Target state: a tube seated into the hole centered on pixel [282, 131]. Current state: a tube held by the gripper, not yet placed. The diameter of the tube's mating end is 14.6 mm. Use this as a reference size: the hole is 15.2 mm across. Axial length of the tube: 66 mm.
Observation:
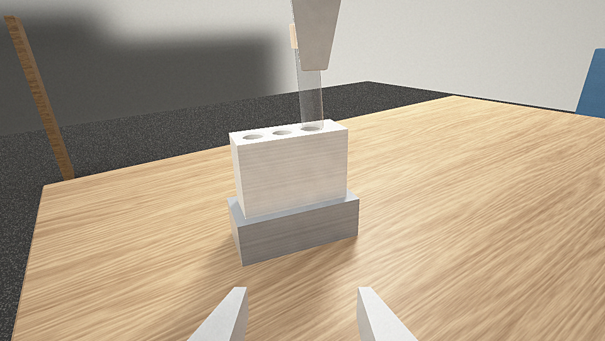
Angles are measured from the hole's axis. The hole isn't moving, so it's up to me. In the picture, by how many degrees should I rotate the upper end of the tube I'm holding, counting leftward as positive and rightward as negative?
-3°
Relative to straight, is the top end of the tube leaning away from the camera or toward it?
It leans 5 degrees toward the camera.
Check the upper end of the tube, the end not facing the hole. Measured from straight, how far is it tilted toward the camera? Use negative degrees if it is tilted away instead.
5°
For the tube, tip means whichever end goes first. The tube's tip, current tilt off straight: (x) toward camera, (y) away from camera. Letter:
y
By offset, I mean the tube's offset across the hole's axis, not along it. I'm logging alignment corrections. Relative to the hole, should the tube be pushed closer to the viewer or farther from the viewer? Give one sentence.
It should be pushed farther from the viewer.
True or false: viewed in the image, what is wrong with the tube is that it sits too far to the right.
True
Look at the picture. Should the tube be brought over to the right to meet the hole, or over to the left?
left
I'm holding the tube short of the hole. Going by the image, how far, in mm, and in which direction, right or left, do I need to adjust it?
22.1 mm, left
